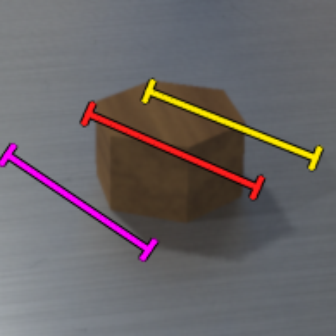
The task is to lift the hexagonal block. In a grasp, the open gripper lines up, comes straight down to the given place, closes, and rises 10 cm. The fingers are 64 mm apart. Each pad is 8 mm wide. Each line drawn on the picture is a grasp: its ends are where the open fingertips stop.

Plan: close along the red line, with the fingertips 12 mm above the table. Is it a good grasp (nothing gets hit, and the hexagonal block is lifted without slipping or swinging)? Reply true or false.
true
